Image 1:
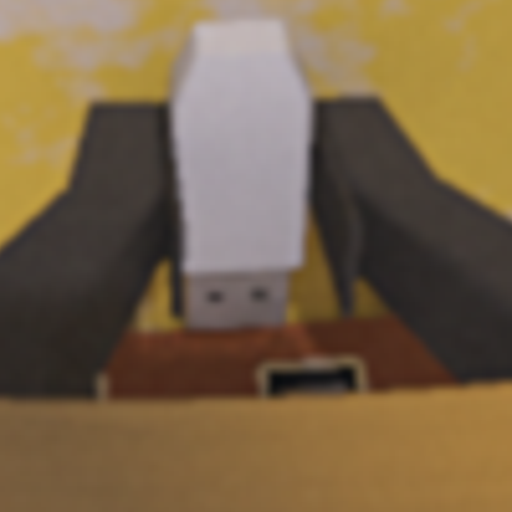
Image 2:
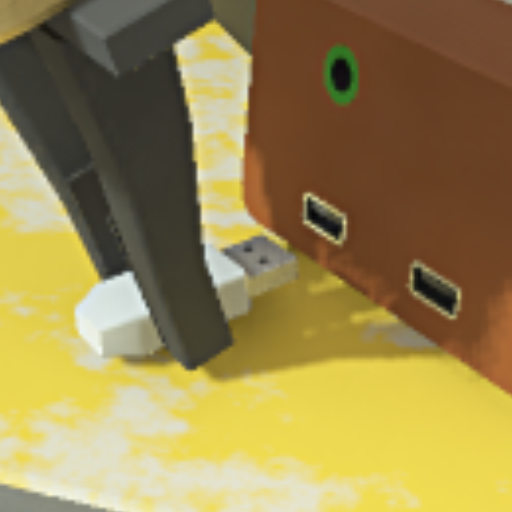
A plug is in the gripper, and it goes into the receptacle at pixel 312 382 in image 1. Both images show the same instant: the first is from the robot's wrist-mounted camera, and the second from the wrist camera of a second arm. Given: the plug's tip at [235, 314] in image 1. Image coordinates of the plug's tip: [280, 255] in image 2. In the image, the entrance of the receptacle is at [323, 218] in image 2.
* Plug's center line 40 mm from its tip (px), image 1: [239, 54]
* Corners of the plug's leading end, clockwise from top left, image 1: [186, 303], [282, 298], [285, 325], [187, 330]
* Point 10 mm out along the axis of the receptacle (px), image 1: [317, 344]
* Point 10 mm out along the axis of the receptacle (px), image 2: [284, 226]
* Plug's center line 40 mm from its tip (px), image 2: [99, 327]
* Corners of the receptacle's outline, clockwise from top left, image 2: [306, 195], [343, 219], [340, 242], [304, 218]
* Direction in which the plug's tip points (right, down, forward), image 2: [0.82, -0.42, 0.38]
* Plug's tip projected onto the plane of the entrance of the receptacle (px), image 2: [355, 238]
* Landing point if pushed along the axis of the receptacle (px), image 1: [232, 388]

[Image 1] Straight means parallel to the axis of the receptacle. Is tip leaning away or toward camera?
toward

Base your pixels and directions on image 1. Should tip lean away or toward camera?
away

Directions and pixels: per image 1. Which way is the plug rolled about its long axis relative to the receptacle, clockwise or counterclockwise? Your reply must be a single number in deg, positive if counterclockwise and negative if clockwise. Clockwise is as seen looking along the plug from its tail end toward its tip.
0

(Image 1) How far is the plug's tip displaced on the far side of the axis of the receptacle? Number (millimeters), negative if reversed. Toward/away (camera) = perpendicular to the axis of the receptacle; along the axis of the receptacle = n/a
-1.7

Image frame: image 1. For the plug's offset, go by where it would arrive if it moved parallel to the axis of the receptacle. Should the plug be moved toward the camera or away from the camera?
away from the camera

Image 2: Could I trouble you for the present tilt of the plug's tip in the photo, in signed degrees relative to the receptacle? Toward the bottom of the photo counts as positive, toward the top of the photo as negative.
-8°

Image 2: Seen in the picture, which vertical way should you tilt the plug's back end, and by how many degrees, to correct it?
Up, 8°
